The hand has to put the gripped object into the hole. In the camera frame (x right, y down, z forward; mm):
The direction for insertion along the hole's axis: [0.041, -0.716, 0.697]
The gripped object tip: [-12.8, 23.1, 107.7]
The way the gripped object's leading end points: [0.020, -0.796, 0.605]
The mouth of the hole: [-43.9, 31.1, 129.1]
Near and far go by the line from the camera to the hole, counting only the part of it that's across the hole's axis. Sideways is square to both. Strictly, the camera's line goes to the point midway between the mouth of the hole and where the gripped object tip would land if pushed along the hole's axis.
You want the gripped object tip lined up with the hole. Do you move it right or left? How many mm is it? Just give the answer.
24 mm left

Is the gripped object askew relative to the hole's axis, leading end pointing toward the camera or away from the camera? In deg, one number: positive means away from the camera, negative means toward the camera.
-6

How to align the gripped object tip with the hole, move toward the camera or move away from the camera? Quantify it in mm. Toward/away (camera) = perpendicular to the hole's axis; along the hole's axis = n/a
29 mm away

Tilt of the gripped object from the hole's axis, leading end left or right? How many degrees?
3° left
